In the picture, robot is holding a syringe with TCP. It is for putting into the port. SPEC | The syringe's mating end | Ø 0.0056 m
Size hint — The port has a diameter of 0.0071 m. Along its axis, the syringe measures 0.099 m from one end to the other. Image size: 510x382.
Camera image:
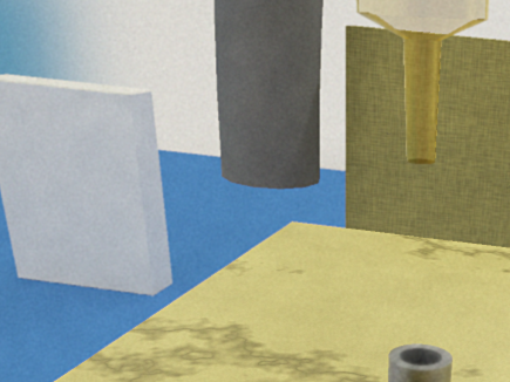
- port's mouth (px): (420, 356)
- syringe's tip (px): (420, 161)
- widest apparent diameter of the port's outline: 43 px
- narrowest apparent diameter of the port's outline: 17 px
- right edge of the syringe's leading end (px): (434, 162)
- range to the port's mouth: 13.0 cm
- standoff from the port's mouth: 29.3 mm
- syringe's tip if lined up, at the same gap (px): (429, 174)
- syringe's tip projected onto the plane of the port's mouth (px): (413, 334)
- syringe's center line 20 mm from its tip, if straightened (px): (427, 19)

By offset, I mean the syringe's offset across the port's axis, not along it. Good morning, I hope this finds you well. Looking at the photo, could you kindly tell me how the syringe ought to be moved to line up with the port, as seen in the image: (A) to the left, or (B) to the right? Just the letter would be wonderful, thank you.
B

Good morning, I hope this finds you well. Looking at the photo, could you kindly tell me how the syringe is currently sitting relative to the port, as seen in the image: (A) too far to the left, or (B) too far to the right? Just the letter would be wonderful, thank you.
A

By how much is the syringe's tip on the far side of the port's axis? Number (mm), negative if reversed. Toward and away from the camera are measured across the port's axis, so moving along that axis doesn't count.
9.4
